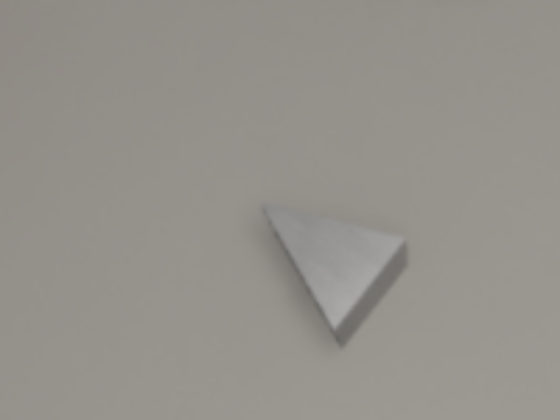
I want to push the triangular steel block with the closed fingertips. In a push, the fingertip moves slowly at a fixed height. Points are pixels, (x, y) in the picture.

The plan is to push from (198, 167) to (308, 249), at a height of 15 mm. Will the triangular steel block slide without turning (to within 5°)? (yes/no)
yes
